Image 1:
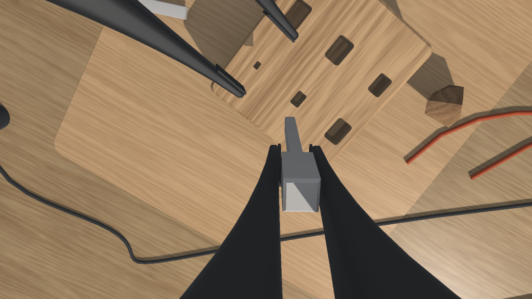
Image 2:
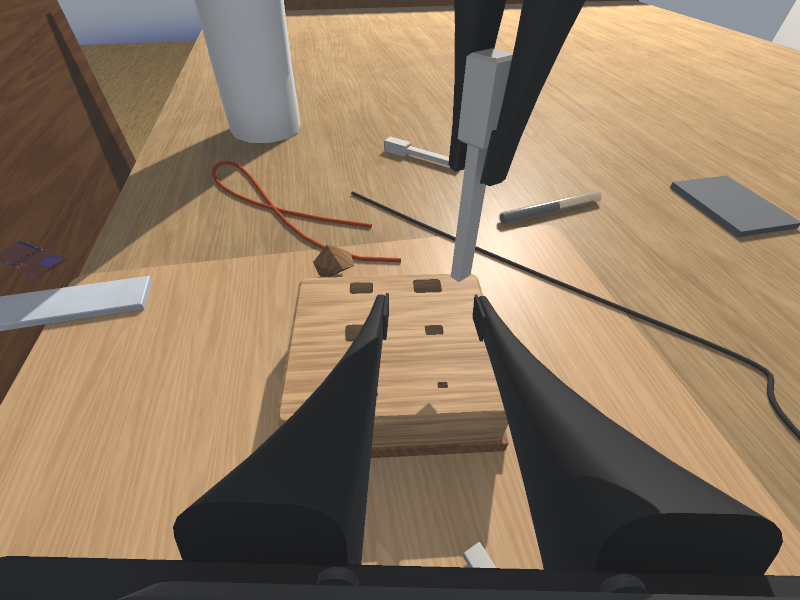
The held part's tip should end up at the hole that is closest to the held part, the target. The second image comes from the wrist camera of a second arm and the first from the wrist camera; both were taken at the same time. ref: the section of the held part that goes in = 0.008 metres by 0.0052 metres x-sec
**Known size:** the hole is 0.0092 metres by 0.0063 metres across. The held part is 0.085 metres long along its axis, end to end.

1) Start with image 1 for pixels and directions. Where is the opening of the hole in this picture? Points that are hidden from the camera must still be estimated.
(298, 99)
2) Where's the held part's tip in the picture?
(289, 124)
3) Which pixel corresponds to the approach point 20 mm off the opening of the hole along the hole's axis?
(299, 104)
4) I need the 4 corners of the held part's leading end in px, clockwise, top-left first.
(284, 116), (294, 116), (294, 131), (284, 131)
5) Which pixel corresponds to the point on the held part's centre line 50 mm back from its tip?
(295, 157)
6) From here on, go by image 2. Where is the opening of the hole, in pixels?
(434, 329)
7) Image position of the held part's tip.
(460, 275)
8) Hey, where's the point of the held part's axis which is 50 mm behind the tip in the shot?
(477, 166)
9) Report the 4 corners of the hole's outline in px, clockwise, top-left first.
(424, 325), (442, 324), (444, 334), (425, 335)
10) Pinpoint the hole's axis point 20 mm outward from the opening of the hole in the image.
(437, 302)
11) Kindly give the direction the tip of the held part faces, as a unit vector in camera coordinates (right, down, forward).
[-0.01, 0.73, 0.68]
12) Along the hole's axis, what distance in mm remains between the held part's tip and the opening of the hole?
35.8 mm
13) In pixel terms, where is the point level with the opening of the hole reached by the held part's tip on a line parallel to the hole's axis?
(451, 328)
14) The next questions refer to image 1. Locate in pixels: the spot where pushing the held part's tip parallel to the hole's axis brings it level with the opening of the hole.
(289, 111)
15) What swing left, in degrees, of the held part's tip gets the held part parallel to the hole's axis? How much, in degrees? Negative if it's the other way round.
-2
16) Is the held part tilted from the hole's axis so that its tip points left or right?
left
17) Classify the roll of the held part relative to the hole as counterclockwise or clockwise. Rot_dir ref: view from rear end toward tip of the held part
counterclockwise
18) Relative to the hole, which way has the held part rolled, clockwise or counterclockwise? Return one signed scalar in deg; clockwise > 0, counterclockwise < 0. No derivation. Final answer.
-38
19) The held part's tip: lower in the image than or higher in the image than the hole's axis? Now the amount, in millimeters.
lower, 7.4 mm
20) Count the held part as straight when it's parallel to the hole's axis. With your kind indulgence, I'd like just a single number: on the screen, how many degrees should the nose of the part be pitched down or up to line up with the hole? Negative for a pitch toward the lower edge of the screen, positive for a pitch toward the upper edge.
-2°
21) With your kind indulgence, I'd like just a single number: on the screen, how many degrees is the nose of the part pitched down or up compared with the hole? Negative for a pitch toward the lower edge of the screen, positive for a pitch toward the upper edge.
+2°
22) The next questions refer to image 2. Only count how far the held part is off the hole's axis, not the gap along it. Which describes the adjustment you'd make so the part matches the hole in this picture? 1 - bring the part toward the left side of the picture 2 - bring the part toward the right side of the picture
1
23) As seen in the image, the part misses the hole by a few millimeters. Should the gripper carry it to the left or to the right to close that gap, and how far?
To the left, 8.7 mm
